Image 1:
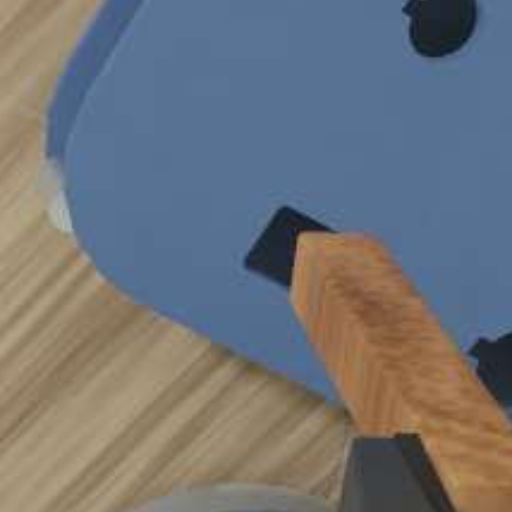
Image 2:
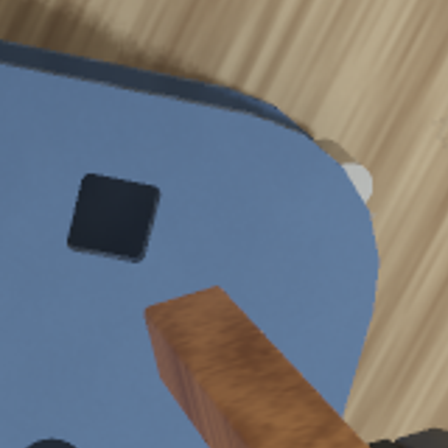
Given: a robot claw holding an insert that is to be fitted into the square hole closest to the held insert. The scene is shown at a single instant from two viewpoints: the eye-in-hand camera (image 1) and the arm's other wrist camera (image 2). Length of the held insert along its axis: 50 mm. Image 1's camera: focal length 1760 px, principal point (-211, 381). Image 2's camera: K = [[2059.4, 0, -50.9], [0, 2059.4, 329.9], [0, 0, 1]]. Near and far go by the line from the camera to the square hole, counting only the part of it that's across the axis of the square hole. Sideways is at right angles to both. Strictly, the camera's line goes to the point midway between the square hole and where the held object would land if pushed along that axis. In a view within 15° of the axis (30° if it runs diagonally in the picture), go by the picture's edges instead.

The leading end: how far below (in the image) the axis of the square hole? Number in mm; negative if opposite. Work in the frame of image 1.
-6.3
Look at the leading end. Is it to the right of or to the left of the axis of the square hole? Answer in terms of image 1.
left
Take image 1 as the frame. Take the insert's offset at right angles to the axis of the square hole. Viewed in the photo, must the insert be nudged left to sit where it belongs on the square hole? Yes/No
No
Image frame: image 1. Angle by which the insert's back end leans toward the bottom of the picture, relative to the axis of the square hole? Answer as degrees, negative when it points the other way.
0
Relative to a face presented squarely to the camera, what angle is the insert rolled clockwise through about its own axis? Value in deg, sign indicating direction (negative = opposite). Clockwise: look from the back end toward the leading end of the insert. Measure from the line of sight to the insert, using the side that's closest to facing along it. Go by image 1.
36
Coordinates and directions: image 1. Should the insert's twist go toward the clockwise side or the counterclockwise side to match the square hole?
clockwise
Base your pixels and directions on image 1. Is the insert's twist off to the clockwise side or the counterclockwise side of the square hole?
counterclockwise
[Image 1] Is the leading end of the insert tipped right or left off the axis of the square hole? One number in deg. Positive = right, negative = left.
4
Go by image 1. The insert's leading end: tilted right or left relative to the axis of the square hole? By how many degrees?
4° right
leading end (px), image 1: (333, 269)
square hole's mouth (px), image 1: (291, 250)
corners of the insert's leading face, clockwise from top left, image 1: (298, 232), (378, 233), (367, 306), (288, 304)
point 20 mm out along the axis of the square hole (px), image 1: (348, 322)
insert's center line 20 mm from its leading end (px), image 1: (387, 355)
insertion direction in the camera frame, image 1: [-0.02, -0.42, 0.91]
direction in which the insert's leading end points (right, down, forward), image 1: [0.04, -0.43, 0.90]
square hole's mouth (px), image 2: (113, 218)
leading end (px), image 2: (191, 334)
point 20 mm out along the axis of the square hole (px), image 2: (143, 274)
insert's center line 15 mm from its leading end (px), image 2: (232, 384)
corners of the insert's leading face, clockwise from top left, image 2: (142, 308), (221, 284), (239, 359), (161, 383)
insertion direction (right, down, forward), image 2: [-0.06, -0.31, 0.95]
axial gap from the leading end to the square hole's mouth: 21.5 mm
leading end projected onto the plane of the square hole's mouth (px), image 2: (155, 268)
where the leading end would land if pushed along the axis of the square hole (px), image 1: (272, 196)
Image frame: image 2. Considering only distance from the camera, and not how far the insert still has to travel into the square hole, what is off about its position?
It is too far from the camera
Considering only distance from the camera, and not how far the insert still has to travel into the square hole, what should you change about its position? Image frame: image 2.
Move it closer to the camera
